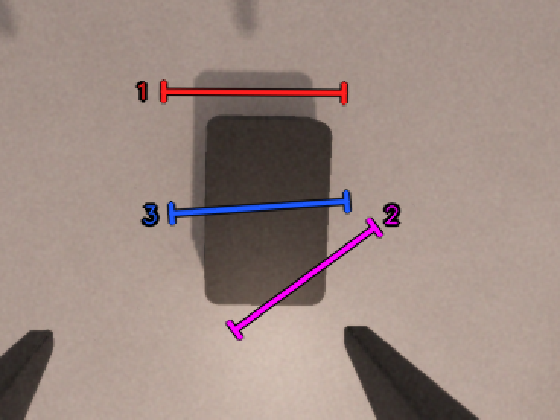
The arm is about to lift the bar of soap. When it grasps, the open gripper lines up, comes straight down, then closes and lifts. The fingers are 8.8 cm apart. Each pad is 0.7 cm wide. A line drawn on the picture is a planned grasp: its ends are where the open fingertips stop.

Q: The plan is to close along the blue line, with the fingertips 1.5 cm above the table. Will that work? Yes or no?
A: Yes
